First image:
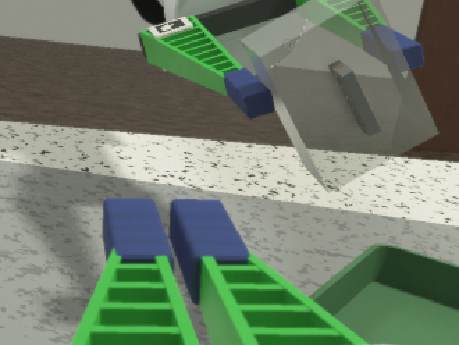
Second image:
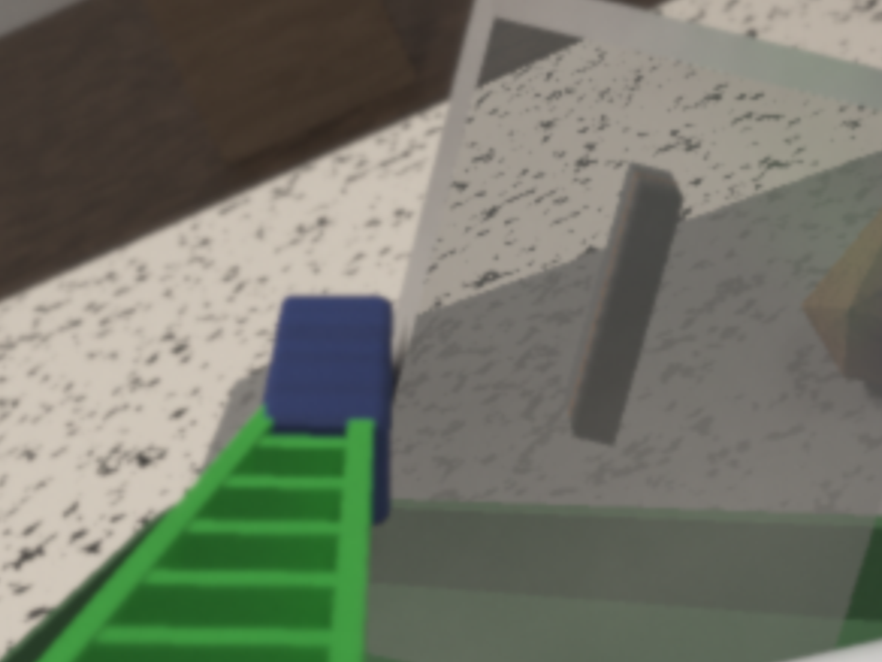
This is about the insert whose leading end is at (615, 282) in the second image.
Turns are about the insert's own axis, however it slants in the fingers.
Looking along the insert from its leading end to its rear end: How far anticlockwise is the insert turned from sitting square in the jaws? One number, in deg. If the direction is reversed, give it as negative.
13
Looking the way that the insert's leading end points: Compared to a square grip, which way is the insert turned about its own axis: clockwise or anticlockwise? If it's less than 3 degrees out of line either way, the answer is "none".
Clockwise
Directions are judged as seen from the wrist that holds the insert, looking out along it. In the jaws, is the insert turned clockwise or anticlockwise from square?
Clockwise
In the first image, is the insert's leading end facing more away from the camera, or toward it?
Toward
